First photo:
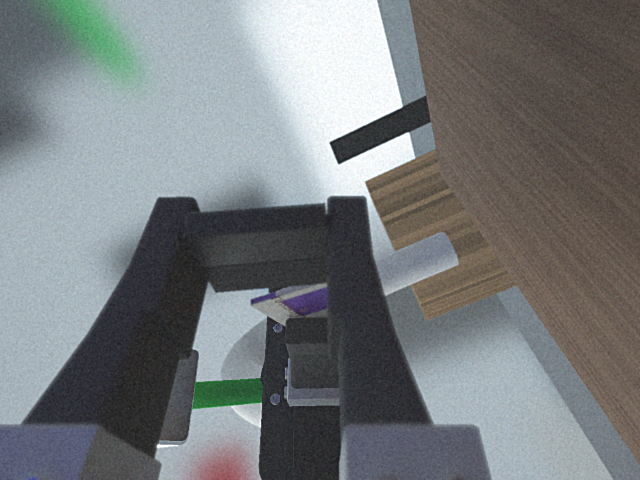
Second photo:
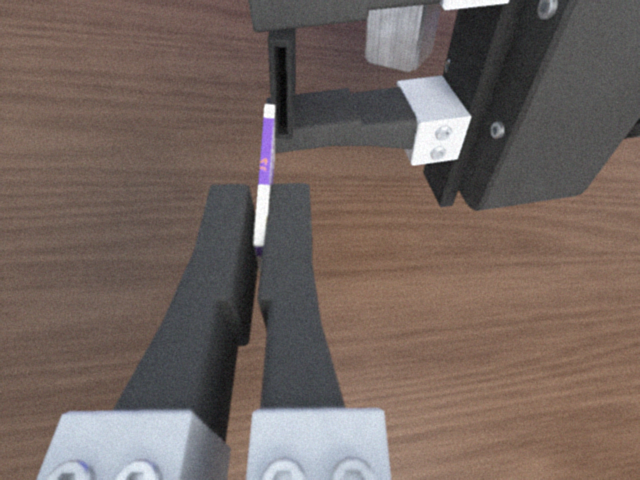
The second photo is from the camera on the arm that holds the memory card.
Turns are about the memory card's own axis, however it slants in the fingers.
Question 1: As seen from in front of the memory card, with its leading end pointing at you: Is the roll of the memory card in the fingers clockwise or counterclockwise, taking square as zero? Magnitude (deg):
8° counterclockwise

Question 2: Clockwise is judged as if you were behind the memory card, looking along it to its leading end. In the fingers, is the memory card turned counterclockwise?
no
